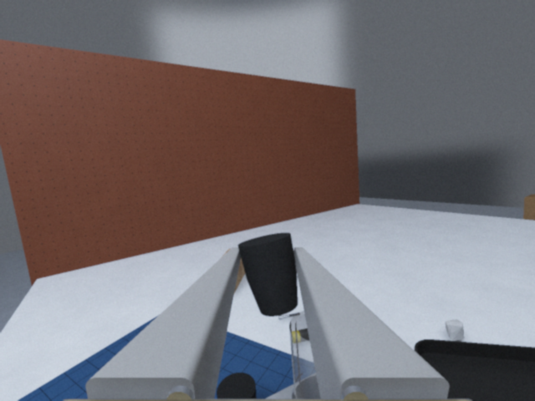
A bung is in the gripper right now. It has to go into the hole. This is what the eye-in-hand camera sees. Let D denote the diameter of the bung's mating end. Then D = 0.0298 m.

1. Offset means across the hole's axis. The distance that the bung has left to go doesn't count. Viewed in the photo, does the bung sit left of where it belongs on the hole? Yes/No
Yes
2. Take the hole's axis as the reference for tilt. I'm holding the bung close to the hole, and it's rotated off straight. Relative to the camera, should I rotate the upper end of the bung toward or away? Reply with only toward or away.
toward
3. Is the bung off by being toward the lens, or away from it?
Toward the lens, 3.3 mm.
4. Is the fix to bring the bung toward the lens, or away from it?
Away from the lens, 3.3 mm.
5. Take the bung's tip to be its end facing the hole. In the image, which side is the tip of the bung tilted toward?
Right
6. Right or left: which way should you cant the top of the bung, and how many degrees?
Right, 8 degrees
